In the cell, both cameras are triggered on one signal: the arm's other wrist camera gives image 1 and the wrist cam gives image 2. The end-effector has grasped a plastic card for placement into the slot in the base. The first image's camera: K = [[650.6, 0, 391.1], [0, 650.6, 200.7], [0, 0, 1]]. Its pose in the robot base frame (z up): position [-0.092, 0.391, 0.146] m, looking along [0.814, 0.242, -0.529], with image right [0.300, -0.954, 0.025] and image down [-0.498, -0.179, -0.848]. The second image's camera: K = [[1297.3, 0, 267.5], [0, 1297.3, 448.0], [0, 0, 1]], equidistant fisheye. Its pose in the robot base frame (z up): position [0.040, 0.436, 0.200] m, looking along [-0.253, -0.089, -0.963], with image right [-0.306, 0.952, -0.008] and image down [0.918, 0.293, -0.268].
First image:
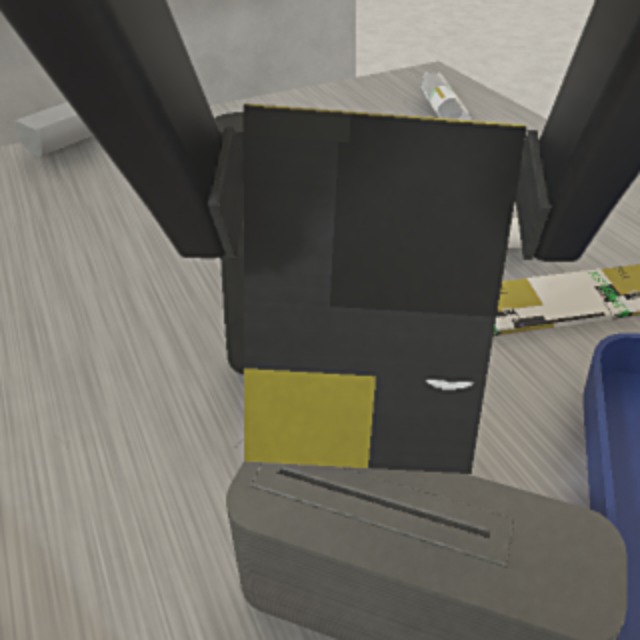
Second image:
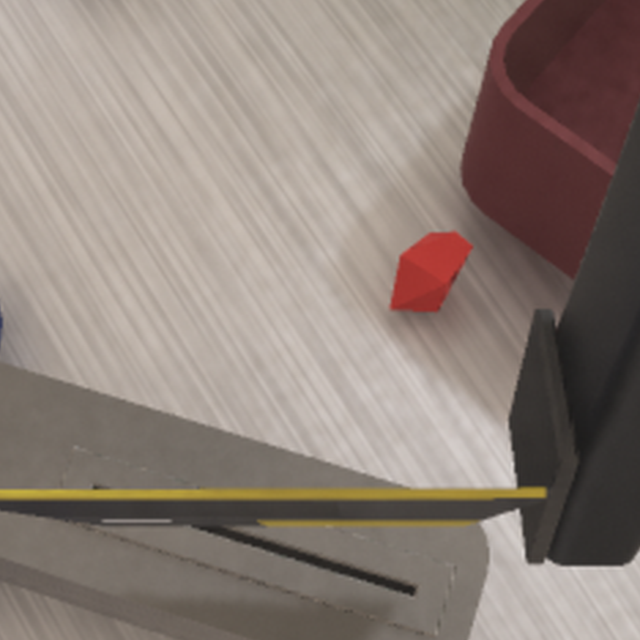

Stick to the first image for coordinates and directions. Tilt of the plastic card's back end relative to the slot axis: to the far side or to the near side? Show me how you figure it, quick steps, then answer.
Tip at (358, 467)
50 mm back along its center line: (373, 281)
If it were straight, that would be at (358, 306)
The difference has a component of 29.0 px to the far side
At about 3.19 px/mm, that's 29.0 / 3.19 = 9.1 mm
Its back end leans asin(9.1 / 50) = 10° that way, so its tip points to the near side
Final answer: far side
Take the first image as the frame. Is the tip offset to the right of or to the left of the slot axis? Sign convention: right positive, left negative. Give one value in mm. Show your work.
Tip at (358, 467), slot at (379, 500)
Gap along the axis ≈ 12.9 mm
Pushed straight in, it lands at (358, 499)
Its miss has a component of 21.0 px left
Scale that way ≈ 4.02 px/mm
Offset = 21.0 / 4.02 = 5.2 mm
Final answer: -5.2
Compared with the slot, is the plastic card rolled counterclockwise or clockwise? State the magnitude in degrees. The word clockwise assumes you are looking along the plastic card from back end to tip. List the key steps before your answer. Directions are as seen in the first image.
Across its tip, its midline runs from (250, 460) to (465, 473)
Matched to the slot, that would run from (261, 438) to (464, 497)
So it's rolled about 17° counterclockwise
Final answer: counterclockwise, 17°
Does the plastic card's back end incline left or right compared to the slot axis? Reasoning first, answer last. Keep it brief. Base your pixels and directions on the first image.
Tip at (358, 467)
50 mm back along its center line: (373, 281)
If it were straight, that would be at (358, 306)
The difference has a component of 14.5 px right
At about 4.91 px/mm, that's 14.5 / 4.91 = 3.0 mm
Its back end leans asin(3.0 / 50) = 3° that way, so its tip points left
Final answer: right
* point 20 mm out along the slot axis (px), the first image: (381, 448)
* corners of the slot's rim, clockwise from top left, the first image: (283, 468), (486, 529), (484, 535), (280, 473)
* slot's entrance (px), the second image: (251, 540)
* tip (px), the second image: (284, 524)
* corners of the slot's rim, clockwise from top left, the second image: (97, 486), (412, 585), (409, 594), (93, 495)
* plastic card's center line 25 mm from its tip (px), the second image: (274, 518)
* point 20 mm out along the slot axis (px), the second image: (248, 512)
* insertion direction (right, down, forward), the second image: [0.01, 0.27, 0.96]
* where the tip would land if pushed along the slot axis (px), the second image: (284, 541)
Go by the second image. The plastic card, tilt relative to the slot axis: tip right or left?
right
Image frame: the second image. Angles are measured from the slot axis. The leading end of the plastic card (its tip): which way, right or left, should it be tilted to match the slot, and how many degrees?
Left, 3°
